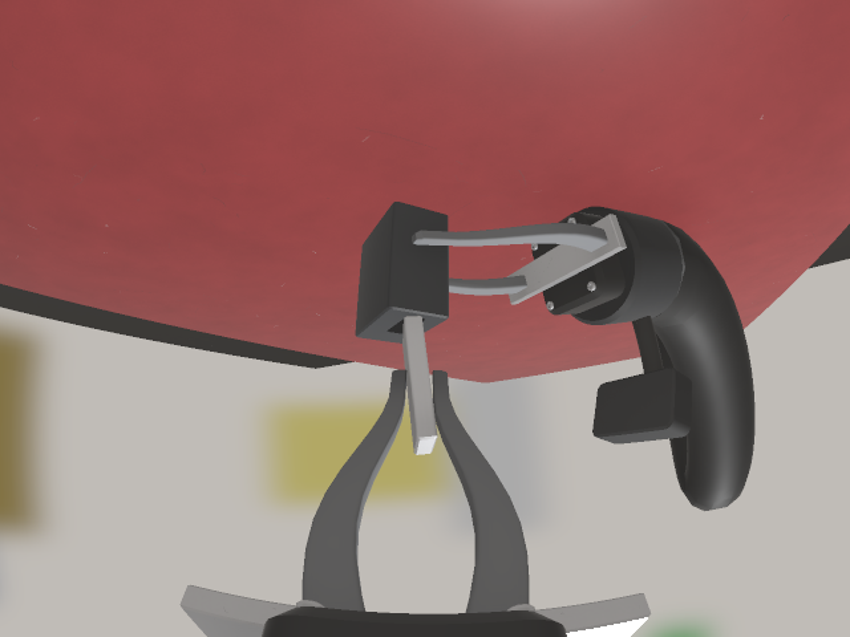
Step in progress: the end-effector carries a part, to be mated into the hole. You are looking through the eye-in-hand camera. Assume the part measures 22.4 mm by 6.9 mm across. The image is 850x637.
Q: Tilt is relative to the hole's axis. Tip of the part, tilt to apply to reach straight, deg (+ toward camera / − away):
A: 13.3°

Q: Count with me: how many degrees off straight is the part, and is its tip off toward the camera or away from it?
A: 13.3 degrees, away from the camera.

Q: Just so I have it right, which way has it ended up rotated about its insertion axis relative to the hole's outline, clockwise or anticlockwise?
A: Anticlockwise

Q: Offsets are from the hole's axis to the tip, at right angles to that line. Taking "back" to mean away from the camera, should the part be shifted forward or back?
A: back

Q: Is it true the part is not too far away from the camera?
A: Yes

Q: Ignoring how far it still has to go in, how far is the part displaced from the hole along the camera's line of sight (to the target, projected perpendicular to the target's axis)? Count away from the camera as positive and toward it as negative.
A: -4 mm

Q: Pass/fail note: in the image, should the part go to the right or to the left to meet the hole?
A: To the left

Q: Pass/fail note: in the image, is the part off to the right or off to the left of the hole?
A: Off to the right

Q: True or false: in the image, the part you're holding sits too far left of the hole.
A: False

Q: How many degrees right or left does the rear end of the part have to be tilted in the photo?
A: 6.9° left.
